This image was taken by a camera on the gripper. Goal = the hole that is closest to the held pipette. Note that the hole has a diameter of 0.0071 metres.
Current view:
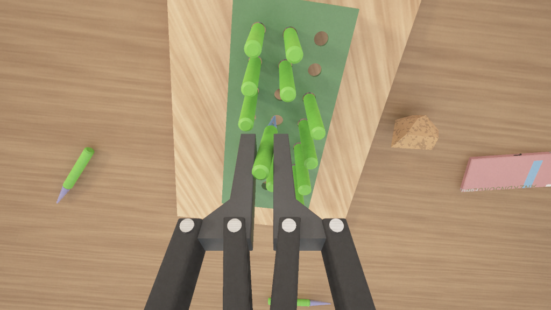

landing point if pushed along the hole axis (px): (274, 113)
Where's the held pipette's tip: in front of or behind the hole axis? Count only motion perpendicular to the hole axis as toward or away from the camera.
in front
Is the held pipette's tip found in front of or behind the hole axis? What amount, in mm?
4.7 mm in front
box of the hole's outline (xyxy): [270, 115, 283, 126]
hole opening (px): (276, 120)
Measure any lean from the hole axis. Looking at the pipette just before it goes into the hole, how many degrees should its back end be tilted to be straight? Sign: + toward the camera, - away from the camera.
-5°
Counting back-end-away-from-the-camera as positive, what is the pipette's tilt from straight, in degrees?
-5 degrees
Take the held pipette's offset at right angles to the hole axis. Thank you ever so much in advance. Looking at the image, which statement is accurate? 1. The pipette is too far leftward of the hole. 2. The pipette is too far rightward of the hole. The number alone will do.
1
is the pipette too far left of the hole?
yes
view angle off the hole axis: 25 degrees
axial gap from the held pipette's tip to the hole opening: 4.6 mm
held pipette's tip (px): (274, 116)
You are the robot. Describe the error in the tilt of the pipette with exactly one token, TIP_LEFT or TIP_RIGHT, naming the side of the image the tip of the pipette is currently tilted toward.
TIP_RIGHT
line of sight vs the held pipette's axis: 20 degrees
